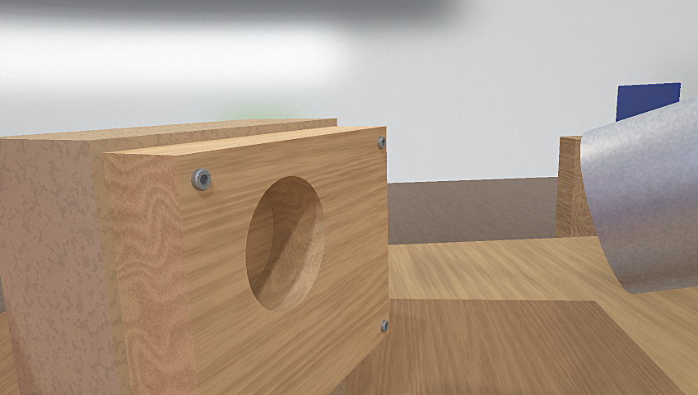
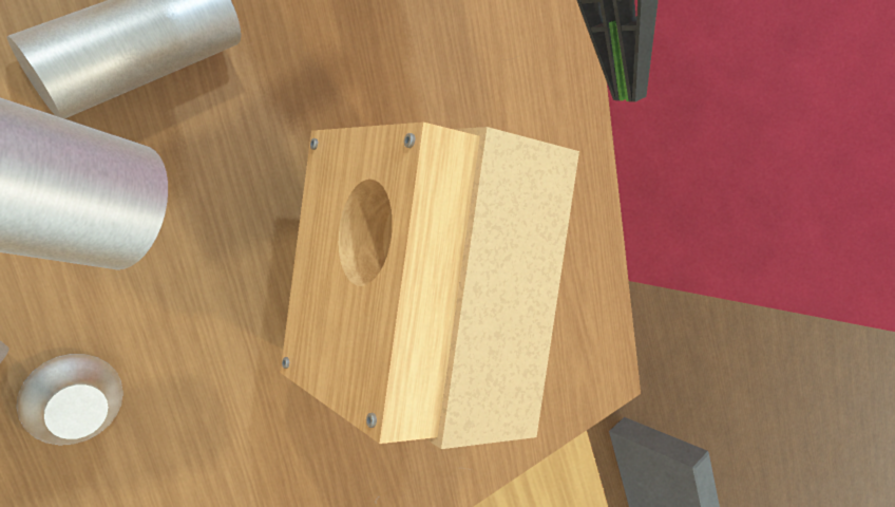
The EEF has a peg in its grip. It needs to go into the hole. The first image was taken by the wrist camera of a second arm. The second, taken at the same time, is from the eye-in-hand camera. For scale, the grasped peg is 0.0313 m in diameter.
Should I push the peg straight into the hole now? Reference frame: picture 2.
No. Tilt the peg's tail end 7° toward the bottom of the picture and 20° away from the viewer, pivoting on its leading end. Shift the peg 15 mm away from the viewer. Then push it straight in.
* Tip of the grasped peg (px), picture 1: (612,210)
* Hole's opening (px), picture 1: (290,243)
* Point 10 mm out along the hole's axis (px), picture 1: (322,248)
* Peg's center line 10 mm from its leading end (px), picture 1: (672,197)
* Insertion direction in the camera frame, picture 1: [-0.88, -0.07, 0.47]
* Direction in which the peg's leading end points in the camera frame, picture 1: [-0.75, 0.25, 0.62]
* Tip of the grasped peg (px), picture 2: (127,206)
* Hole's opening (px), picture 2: (363,232)
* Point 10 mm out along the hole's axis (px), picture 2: (336,229)
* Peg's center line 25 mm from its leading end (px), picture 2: (17,180)
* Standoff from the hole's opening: 75 mm
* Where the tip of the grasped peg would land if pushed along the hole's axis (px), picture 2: (386,236)
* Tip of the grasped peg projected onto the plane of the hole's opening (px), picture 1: (287,188)
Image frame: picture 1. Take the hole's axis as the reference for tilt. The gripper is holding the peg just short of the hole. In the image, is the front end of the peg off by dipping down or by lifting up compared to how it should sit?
down
